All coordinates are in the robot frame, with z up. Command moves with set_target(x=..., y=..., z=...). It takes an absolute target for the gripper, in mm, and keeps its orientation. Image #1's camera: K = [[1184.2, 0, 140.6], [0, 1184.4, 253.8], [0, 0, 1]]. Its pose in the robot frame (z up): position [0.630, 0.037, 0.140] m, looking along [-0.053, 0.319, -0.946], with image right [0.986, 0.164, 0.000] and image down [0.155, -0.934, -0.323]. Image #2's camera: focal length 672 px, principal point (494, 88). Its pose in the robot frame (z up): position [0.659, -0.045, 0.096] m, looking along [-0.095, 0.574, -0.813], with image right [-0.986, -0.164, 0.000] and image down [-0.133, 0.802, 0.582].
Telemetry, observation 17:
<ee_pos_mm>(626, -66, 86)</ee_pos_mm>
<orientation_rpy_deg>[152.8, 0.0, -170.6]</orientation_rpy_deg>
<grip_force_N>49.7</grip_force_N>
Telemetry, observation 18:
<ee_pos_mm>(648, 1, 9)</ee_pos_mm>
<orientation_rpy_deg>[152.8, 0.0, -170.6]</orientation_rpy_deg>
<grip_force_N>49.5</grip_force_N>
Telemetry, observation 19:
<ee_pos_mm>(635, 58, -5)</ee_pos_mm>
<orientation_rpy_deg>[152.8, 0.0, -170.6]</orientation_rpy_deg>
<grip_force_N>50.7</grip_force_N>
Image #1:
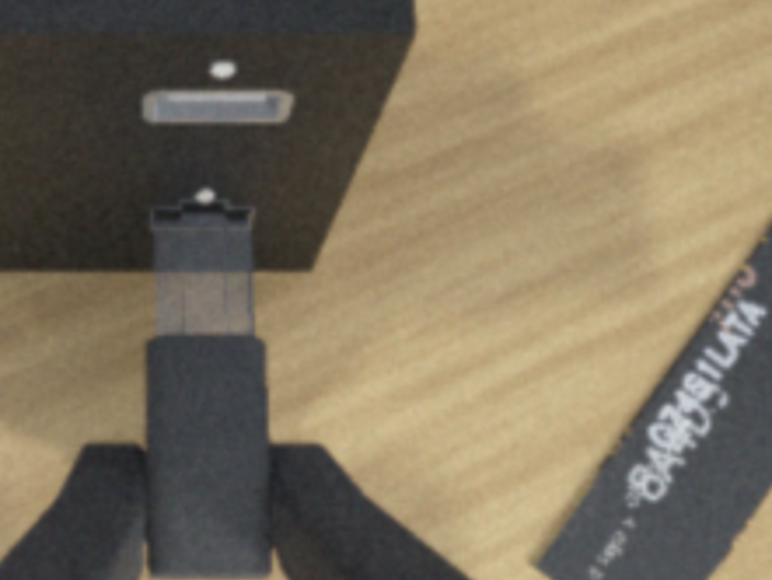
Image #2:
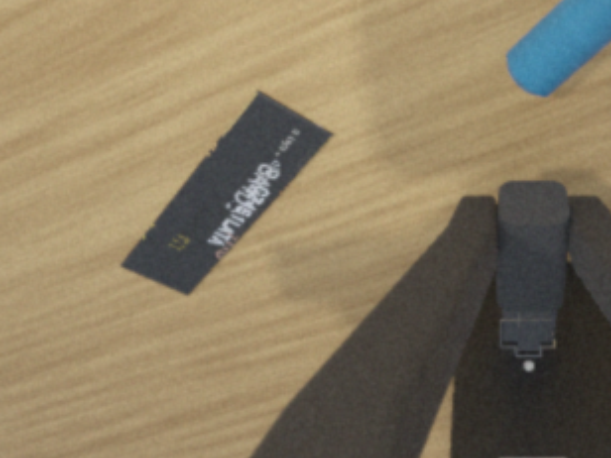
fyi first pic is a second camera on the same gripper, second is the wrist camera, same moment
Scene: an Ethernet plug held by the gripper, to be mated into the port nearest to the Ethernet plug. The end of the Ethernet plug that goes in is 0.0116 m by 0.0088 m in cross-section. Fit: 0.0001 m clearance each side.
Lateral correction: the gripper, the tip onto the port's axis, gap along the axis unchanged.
set_target(x=635, y=58, z=-5)
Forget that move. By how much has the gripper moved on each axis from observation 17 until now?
(9, 124, -91)
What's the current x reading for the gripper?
635 mm
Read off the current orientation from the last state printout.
[152.8, 0.0, -170.6]
